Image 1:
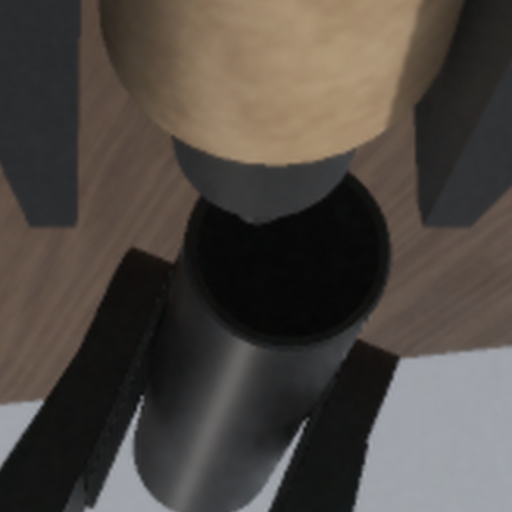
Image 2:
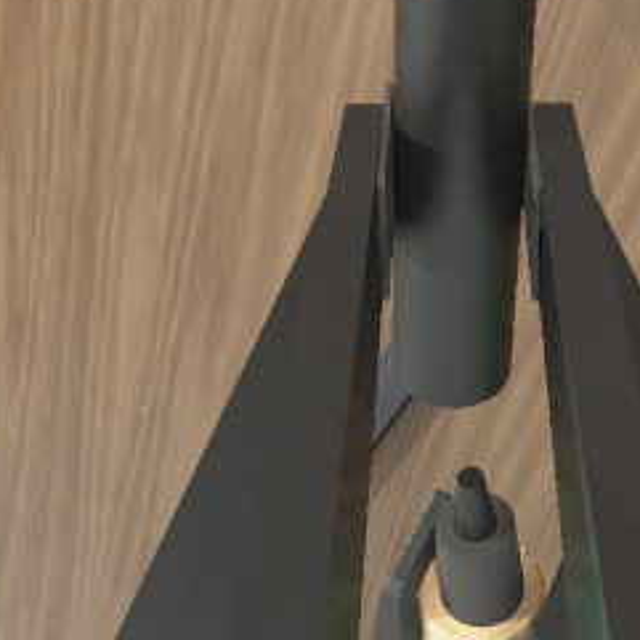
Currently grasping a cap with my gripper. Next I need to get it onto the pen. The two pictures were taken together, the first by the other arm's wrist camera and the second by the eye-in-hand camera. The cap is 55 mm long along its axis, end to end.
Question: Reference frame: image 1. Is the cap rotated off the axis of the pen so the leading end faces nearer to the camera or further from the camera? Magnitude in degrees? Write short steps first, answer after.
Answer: Leading end at [288, 248]
50 mm back along its center line: [209, 435]
If it were straight, that would be at [259, 454]
The difference has a component of 12.5 px further from the camera
At about 9.69 px/mm, that's 12.5 / 9.69 = 1.3 mm
Its back end leans asin(1.3 / 50) = 1° that way, so its leading end points nearer to the camera
So: 1° nearer
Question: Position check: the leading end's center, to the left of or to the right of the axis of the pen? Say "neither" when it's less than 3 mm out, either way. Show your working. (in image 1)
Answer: Leading end at [288, 248], pen at [258, 197]
Gap along the axis ≈ 15.4 mm
Pushed straight on, it lands at [303, 145]
Its miss has a component of 38.3 px to the right
Scale that way ≈ 16.42 px/mm
Offset = 38.3 / 16.42 = 2.3 mm
So: neither
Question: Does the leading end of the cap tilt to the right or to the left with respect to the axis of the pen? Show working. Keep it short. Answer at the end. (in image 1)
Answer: Leading end at [288, 248]
50 mm back along its center line: [209, 435]
If it were straight, that would be at [259, 454]
The difference has a component of 51.8 px to the left
At about 10.02 px/mm, that's 51.8 / 10.02 = 5.2 mm
Its back end leans asin(5.2 / 50) = 6° that way, so its leading end points to the right
So: Right
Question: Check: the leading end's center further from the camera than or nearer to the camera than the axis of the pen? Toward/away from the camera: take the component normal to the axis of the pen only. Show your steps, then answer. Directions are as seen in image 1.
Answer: Image 1: leading end at [288, 248], pen at [258, 197]
Image 2: leading end at [451, 364], pen at [470, 477]
Let g be the gap along the axis, d the offset away from image 1's camera, and s the offset to the right in image 1
s ≈ 2.3 mm
In image 1 it looks 3.3 mm out along the axis: 0.43 g - 0.9 d + 0.02 s = 3.3
In image 2 it looks 13.2 mm out along the axis: 0.65 g + 0.71 d + 0.26 s = 13.2
Solving: g = 15.3 mm, d = 3.7 mm
So: Further
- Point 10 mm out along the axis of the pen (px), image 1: [252, 263]
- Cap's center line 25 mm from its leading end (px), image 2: [457, 201]
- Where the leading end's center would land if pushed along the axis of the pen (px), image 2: [460, 452]
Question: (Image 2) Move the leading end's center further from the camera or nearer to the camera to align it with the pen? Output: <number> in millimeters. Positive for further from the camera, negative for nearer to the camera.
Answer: -4.2
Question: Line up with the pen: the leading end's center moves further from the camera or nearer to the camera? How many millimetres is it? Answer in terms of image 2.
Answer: 4.2 mm nearer
